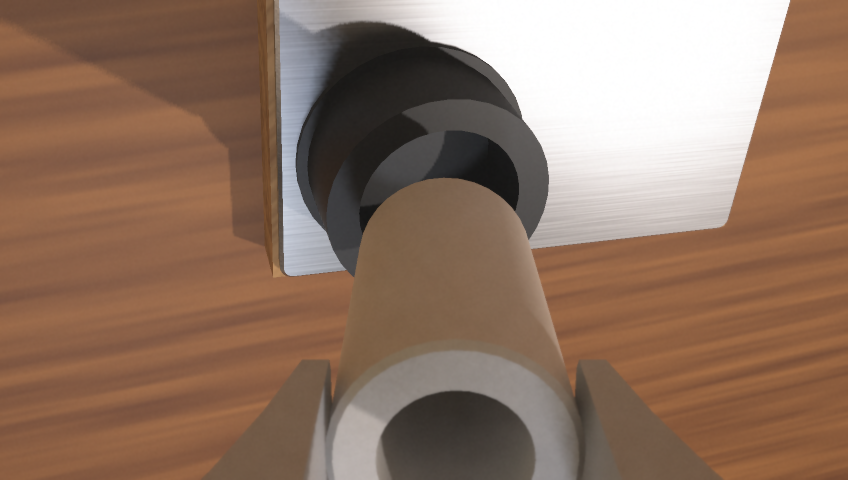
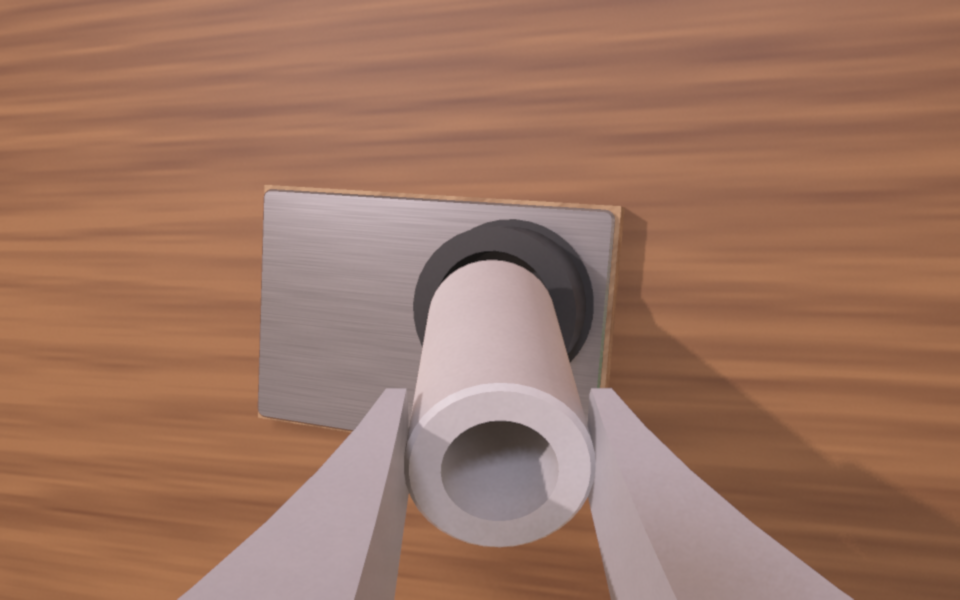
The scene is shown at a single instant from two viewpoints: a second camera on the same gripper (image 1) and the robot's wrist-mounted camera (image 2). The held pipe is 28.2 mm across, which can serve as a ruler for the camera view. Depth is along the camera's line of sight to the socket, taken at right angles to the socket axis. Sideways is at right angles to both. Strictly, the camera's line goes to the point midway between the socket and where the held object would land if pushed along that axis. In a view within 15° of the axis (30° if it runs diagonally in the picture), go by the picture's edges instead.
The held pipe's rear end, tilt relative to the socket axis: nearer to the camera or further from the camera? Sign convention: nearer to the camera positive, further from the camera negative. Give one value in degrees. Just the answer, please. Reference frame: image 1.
20
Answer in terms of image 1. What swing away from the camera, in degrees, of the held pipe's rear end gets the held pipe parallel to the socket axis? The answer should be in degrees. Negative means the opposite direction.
20
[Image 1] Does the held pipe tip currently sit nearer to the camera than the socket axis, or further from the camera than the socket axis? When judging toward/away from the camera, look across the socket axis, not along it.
nearer
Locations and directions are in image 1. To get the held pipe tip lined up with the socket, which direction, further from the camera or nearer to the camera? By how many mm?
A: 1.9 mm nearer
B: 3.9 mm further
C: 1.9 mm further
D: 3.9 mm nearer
C
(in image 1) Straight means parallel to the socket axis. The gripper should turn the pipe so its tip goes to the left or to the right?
So the tip goes to the left.
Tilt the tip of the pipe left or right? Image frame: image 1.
Left
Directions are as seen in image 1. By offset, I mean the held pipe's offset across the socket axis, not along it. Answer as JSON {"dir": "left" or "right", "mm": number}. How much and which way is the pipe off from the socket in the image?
{"dir": "left", "mm": 3.9}
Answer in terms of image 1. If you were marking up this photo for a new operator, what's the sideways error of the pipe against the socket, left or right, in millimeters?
Left, 3.9 mm
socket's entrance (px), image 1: (440, 205)
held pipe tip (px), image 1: (444, 259)
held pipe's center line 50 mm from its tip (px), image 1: (453, 418)
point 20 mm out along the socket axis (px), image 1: (476, 269)
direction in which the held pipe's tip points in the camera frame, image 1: [0.00, -0.35, 0.94]
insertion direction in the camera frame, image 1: [-0.28, -0.55, 0.79]
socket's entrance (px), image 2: (491, 311)
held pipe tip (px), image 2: (491, 320)
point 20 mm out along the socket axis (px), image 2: (468, 321)
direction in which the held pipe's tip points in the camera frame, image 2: [0.00, -0.35, 0.94]
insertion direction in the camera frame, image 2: [0.28, -0.10, 0.95]
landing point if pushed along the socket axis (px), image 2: (508, 312)
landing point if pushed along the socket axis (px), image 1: (417, 208)
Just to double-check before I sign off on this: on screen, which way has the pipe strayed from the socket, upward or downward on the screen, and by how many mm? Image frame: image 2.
Downward, 2.0 mm
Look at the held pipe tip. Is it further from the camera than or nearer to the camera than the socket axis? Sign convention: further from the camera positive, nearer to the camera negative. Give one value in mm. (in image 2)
-3.9
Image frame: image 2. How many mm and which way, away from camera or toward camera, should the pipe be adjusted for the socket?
3.9 mm away from the camera.
